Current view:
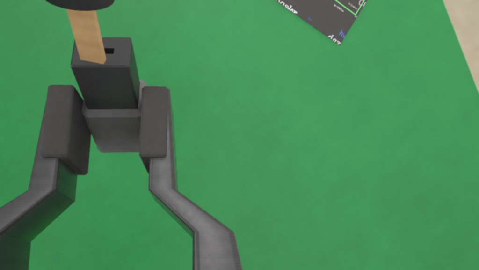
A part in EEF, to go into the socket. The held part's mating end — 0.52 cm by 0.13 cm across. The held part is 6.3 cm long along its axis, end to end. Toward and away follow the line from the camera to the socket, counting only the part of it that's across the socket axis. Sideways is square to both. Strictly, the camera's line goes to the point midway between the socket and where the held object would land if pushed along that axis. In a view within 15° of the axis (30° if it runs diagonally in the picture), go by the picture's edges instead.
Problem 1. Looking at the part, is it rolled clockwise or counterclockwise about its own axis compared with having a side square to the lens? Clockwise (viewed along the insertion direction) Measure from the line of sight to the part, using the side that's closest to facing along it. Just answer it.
Clockwise
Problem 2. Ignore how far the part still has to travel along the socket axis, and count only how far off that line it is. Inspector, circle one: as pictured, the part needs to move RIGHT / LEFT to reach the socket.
Right
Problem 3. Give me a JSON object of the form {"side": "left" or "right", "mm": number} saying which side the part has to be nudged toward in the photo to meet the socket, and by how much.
{"side": "right", "mm": 2.1}
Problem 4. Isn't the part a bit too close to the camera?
Yes
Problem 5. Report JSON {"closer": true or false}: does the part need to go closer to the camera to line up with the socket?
{"closer": false}
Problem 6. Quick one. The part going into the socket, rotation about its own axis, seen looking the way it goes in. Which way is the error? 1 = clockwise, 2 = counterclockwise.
1
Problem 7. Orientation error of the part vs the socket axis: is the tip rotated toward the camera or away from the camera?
Toward
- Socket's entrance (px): (101, 50)
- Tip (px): (93, 60)
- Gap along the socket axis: 2.2 mm
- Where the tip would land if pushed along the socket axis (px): (95, 66)
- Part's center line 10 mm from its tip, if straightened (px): (82, 26)
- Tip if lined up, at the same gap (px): (99, 44)
